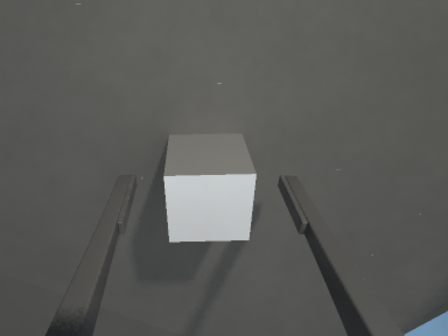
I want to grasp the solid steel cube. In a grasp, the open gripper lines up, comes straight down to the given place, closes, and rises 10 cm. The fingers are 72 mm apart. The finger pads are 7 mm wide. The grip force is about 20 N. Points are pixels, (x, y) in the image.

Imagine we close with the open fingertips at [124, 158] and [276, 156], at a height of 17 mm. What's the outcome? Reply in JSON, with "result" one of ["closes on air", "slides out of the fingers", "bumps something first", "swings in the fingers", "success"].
{"result": "success"}
